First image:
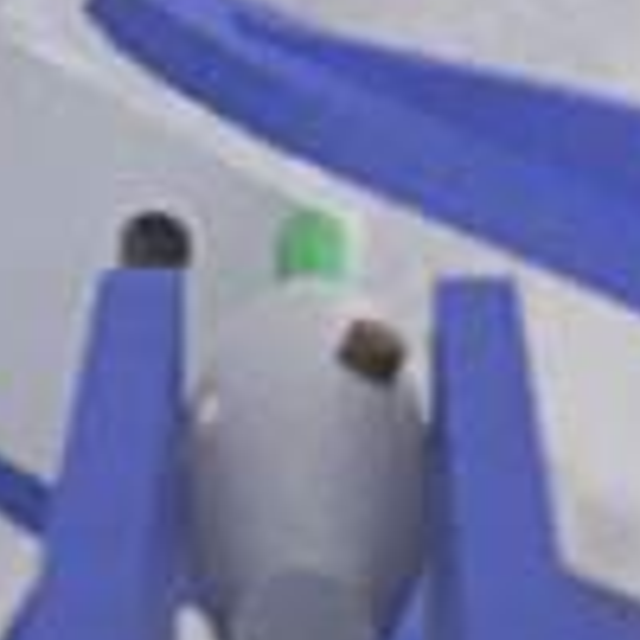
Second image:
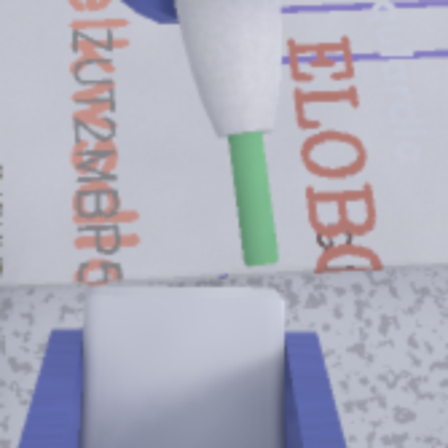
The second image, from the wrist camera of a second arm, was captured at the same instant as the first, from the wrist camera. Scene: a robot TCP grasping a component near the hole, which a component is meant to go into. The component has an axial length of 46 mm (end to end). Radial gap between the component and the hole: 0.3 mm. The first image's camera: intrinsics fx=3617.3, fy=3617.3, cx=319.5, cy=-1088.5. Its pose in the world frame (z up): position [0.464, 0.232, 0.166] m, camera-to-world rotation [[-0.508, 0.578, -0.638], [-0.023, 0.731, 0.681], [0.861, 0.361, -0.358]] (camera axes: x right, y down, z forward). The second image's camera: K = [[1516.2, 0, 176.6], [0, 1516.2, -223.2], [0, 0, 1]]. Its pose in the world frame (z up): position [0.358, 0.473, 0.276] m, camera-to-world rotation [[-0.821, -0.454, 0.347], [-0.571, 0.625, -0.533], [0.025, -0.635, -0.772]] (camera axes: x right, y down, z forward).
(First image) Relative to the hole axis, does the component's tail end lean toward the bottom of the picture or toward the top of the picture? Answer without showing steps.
Down
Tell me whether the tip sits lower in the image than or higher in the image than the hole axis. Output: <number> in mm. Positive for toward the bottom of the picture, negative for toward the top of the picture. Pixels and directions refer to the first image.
-1.0
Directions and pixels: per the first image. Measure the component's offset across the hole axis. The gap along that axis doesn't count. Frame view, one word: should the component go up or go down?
down
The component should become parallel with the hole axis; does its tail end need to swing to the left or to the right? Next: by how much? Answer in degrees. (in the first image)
1° left
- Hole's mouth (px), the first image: [153, 251]
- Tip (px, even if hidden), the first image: [311, 240]
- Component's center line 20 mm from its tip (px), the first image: [308, 388]
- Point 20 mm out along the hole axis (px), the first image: [128, 332]
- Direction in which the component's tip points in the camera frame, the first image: [0.01, 0.01, 1.00]
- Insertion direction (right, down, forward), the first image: [0.02, 0.17, 0.99]
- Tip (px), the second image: [262, 265]
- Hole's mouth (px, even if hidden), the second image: [214, 294]
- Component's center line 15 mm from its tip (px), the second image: [243, 119]
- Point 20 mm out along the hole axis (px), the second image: [215, 108]
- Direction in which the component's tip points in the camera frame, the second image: [0.12, 0.94, -0.32]
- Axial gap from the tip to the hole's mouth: 2.4 mm
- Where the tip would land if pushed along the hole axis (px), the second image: [262, 289]
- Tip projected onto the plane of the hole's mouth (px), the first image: [312, 231]
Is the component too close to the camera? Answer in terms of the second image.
Yes.
